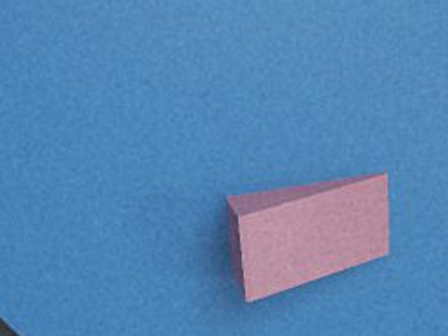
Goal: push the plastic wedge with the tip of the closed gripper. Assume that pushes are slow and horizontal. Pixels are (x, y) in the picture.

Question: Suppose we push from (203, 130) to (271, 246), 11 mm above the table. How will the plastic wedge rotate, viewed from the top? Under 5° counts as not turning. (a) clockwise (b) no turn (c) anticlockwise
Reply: c
